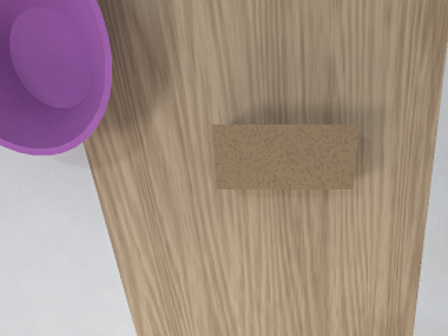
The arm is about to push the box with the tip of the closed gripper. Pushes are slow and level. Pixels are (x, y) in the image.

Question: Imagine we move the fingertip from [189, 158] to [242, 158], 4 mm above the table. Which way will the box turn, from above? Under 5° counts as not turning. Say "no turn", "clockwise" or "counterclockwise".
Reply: no turn

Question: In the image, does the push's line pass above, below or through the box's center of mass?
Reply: Through it

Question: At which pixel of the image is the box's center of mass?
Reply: [284, 157]

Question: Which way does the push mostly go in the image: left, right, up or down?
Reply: right
